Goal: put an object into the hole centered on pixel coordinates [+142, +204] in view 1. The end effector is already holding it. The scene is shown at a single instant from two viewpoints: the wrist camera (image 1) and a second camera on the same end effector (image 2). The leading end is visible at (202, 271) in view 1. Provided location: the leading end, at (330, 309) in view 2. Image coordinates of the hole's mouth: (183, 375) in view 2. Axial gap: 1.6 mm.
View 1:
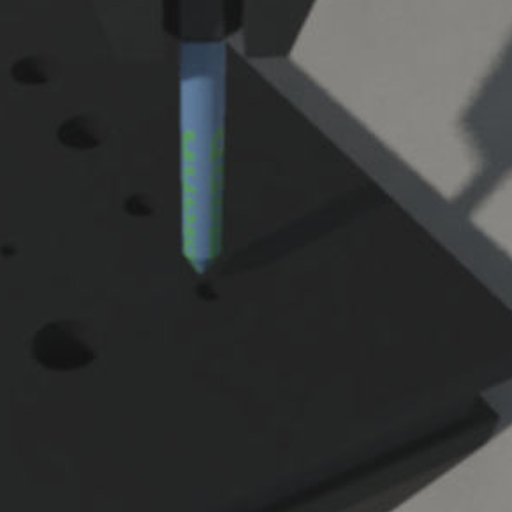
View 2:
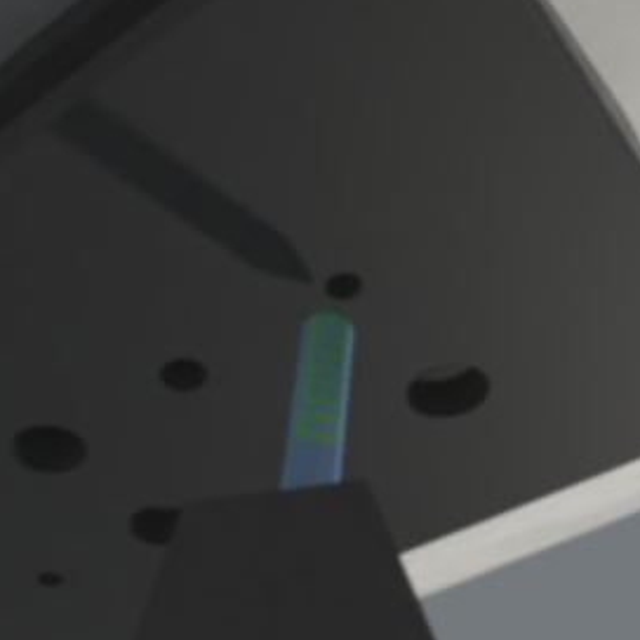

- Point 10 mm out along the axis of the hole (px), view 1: (137, 123)
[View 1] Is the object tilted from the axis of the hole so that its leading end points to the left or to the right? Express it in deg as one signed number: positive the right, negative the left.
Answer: 0.3
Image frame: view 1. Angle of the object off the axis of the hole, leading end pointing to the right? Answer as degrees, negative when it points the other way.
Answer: 0.3
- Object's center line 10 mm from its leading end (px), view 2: (319, 401)
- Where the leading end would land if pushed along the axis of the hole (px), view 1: (201, 282)
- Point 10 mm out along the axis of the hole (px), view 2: (183, 462)
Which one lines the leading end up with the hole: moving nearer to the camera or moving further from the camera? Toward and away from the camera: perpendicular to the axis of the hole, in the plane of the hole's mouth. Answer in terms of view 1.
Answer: Further
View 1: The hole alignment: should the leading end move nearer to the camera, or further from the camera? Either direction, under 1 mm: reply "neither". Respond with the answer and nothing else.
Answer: Further
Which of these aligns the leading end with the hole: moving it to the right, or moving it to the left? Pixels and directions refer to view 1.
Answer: Left
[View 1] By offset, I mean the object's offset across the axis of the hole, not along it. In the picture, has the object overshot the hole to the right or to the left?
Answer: It has overshot to the right.
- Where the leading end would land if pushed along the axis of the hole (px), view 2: (328, 296)
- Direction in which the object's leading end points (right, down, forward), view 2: [0.18, -0.72, 0.67]
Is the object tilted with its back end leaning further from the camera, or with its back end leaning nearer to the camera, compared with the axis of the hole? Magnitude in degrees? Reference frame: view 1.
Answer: 10.7° further
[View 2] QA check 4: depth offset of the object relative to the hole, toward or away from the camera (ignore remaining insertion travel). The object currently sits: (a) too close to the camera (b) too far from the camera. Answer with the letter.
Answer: a
